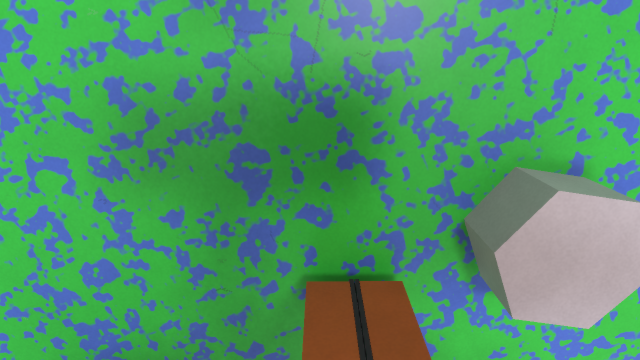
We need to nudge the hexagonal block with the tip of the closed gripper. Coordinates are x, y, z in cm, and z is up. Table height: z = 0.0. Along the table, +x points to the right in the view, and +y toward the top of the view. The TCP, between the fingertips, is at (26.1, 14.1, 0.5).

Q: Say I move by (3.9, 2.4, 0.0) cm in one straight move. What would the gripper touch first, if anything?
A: The hexagonal block

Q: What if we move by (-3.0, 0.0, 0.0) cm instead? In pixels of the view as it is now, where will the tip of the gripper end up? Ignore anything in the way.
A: (252, 298)

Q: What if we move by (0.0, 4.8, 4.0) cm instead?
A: (381, 193)
